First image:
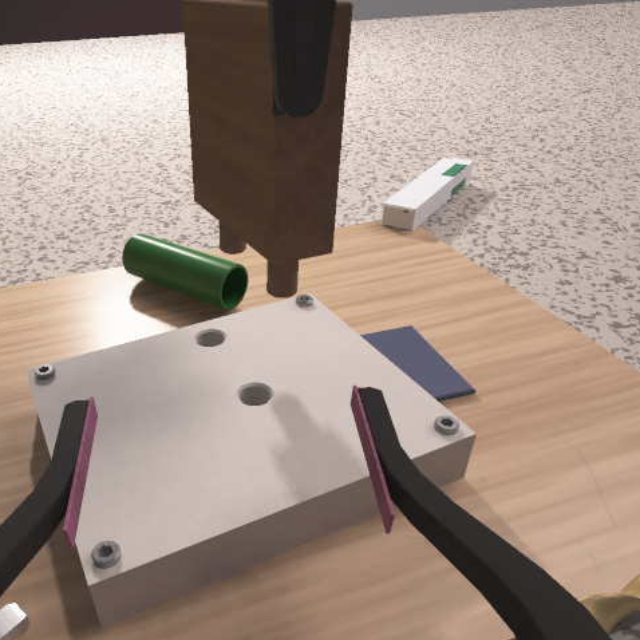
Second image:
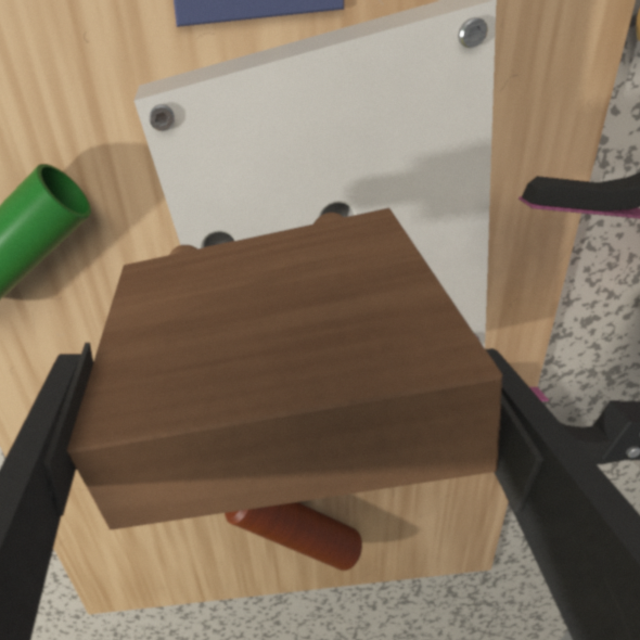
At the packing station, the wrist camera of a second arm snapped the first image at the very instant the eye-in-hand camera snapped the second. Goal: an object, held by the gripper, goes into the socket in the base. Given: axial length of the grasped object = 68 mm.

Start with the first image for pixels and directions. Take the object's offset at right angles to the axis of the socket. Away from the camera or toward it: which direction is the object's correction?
Toward the camera.

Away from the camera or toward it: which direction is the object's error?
Away from the camera.

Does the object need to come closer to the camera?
Yes.

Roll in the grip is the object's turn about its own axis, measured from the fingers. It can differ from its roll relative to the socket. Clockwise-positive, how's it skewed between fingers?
-12°

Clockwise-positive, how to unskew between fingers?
+12°

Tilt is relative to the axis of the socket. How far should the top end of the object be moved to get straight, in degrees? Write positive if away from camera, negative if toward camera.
-3°

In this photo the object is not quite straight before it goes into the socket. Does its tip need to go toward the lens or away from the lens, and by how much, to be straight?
Away from the lens, 3°

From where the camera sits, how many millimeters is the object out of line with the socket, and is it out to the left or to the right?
8.7 mm, to the right

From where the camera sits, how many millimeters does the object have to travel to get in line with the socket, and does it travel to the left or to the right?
8.7 mm, to the left
